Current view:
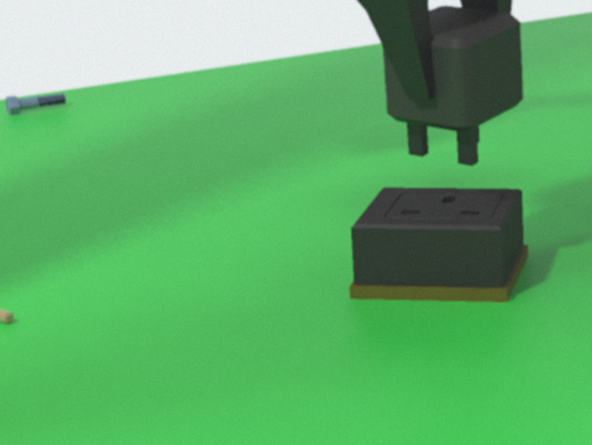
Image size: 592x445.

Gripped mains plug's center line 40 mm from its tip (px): (452, 46)
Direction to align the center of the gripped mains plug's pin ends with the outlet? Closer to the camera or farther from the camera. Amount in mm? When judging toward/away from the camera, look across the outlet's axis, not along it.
Closer, 3.6 mm
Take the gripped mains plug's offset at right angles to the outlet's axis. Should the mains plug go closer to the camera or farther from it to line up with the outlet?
Closer
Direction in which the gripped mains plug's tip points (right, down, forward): [0.05, 0.93, 0.36]
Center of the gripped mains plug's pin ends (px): (458, 151)
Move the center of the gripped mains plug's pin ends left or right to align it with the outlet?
Left
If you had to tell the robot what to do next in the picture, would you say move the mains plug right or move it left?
I'd say move it left.
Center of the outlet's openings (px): (445, 205)
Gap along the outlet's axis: 19.3 mm
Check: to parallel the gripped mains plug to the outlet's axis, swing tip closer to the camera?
Yes
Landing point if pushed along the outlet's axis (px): (460, 202)
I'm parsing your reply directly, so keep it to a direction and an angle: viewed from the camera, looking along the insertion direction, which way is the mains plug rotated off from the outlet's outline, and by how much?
clockwise 25°
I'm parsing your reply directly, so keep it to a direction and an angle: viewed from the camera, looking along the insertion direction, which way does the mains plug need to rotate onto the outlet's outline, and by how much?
counterclockwise 25°
